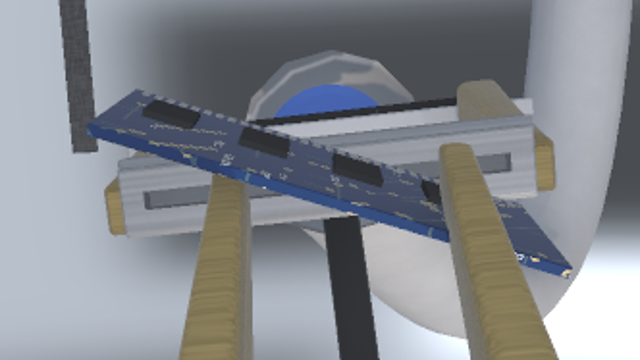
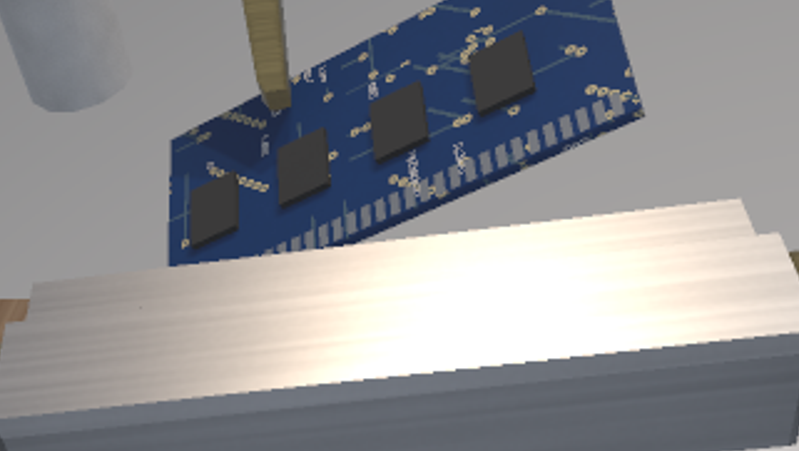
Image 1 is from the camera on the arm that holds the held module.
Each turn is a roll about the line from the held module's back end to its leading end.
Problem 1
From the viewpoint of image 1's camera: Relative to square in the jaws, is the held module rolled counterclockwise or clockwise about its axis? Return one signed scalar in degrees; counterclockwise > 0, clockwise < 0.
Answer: -23
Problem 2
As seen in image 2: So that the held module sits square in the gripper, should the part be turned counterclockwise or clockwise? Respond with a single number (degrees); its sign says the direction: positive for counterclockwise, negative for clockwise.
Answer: -23
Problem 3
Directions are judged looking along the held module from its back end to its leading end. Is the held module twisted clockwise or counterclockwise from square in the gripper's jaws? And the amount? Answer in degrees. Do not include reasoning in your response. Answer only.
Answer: clockwise, 23 deg
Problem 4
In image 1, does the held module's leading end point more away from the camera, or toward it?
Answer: away
